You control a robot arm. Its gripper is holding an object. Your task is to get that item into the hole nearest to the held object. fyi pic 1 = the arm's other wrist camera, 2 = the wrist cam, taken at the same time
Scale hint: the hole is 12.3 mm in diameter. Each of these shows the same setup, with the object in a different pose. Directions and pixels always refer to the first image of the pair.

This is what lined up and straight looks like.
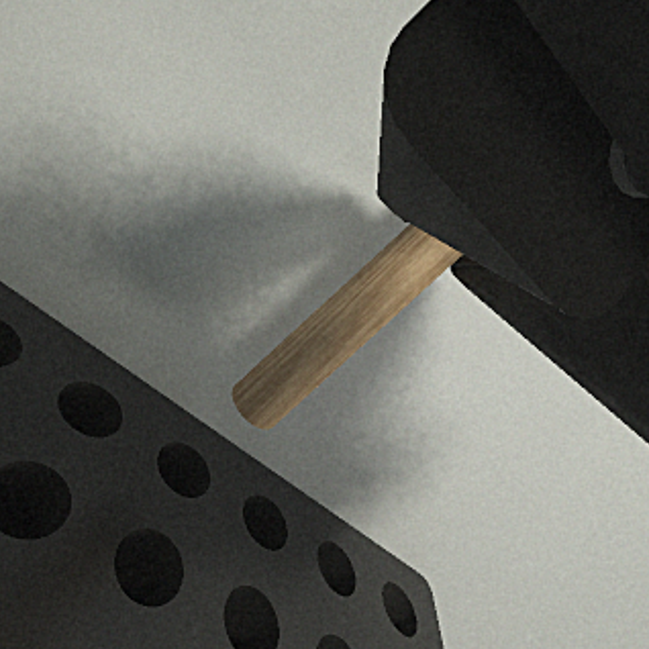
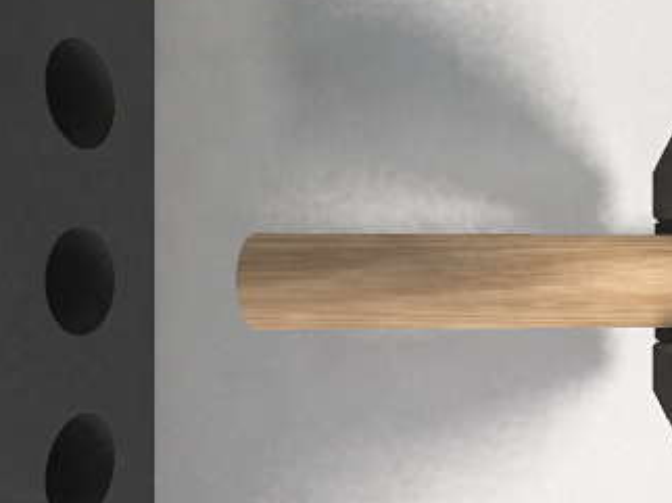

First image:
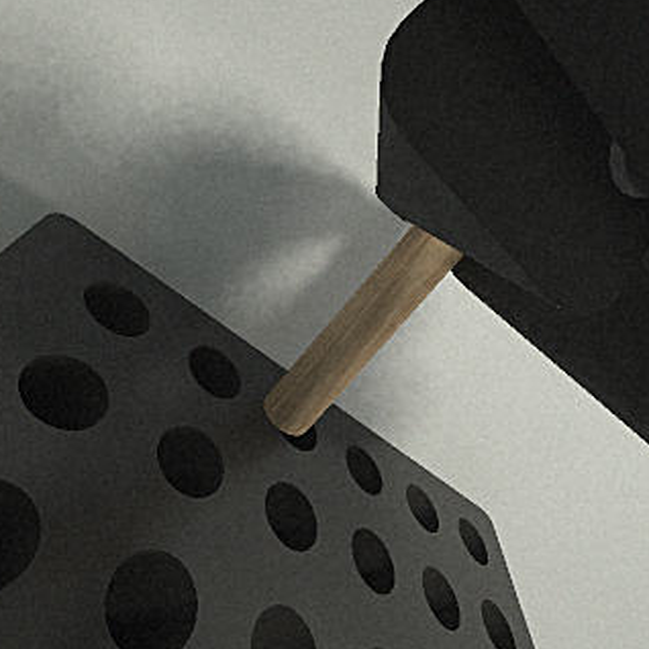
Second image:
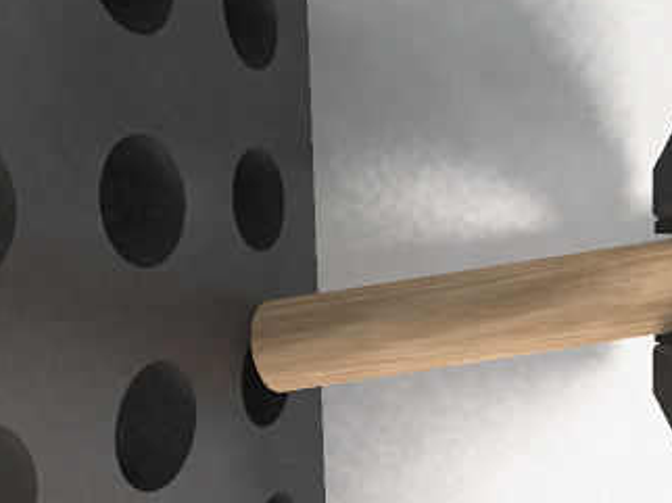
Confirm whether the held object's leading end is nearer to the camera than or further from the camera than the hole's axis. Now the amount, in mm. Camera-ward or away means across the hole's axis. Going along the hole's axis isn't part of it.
nearer, 2 mm

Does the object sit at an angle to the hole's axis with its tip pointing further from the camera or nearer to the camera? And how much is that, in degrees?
further, 5°

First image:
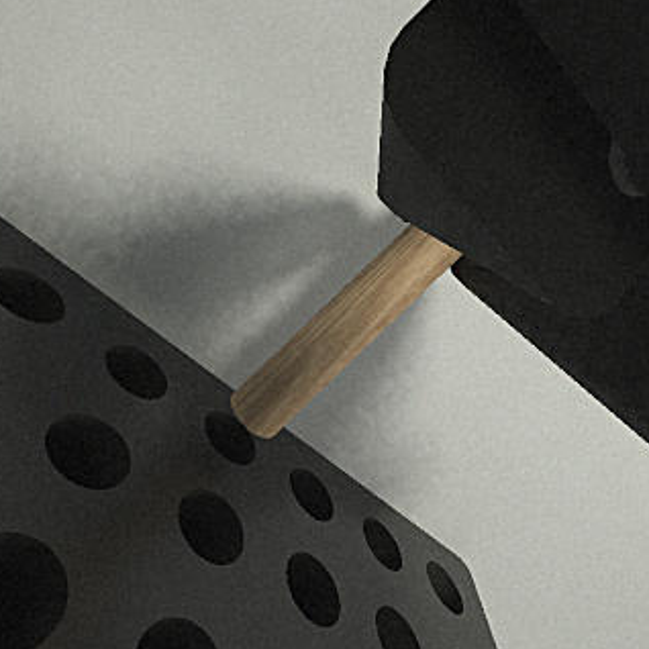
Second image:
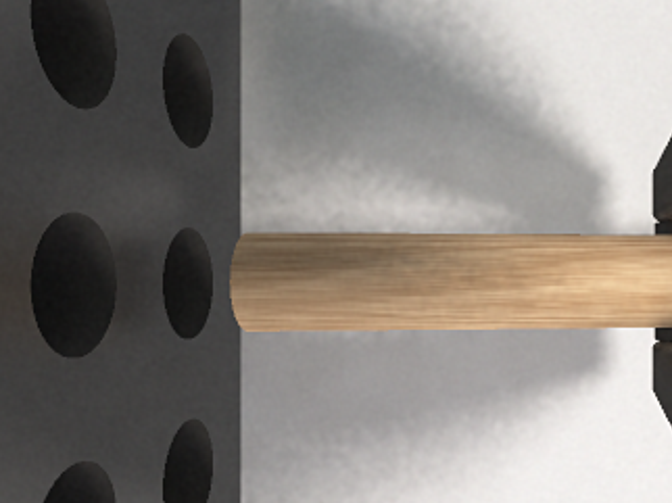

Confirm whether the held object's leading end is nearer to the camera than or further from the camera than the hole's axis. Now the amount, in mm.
0 mm

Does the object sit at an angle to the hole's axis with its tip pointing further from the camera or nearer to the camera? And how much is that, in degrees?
0°

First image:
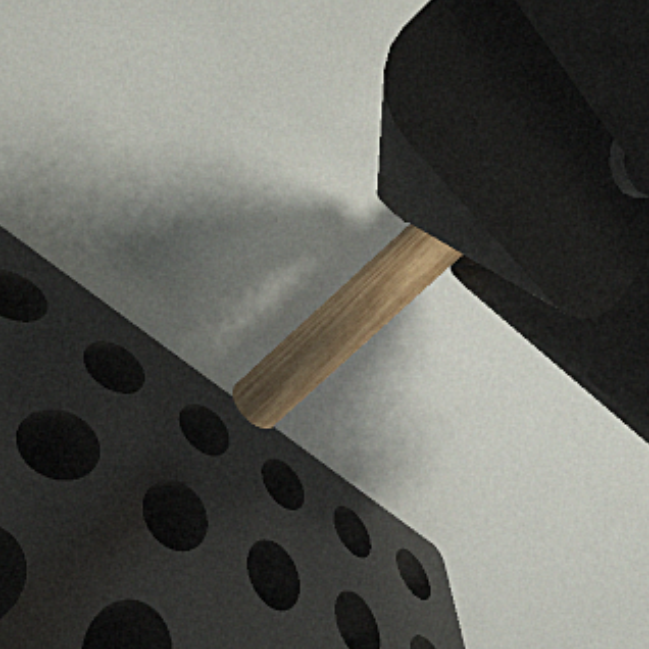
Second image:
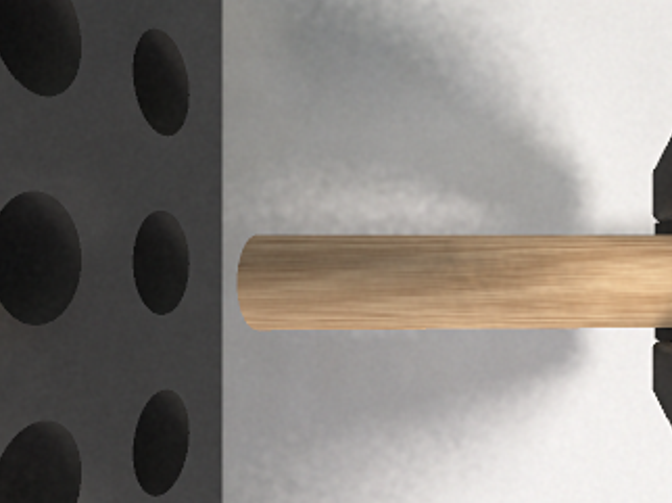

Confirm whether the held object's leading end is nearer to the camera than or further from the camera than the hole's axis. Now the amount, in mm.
nearer, 2 mm

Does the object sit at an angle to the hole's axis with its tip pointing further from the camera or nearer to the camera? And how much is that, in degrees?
further, 1°

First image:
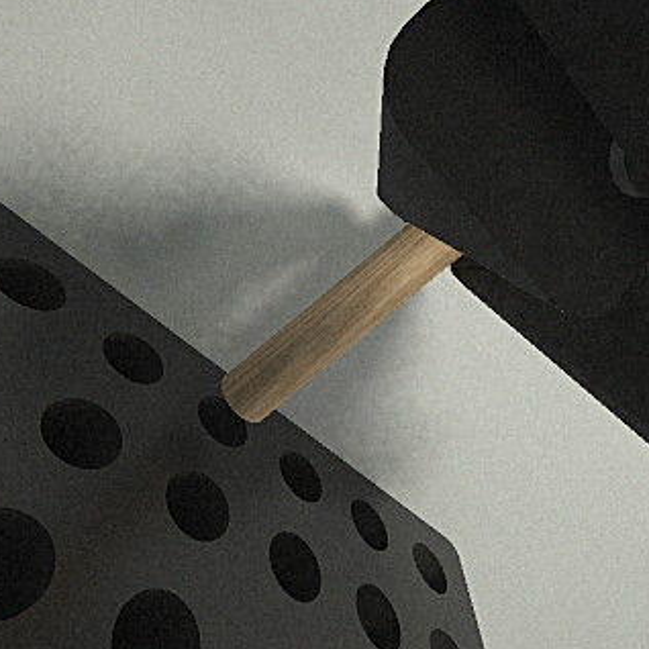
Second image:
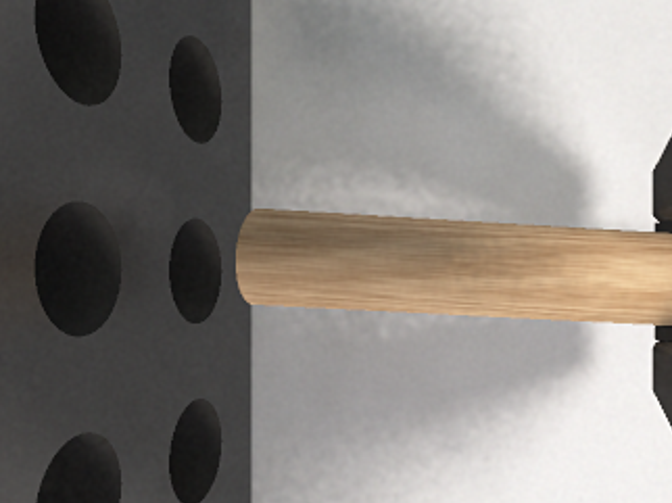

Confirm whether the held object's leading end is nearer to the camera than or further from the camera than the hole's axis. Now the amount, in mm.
nearer, 3 mm

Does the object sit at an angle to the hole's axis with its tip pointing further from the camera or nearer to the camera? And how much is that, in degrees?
nearer, 1°
